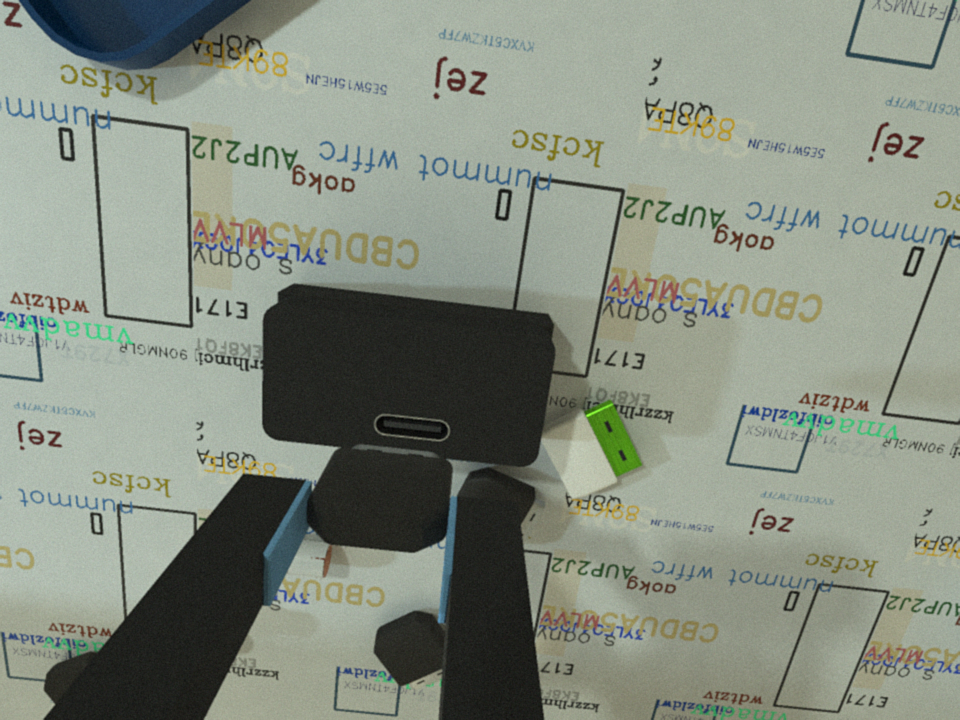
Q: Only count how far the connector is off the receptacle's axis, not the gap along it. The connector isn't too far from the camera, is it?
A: No, it isn't.

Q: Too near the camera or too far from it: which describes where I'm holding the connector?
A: Too near the camera.
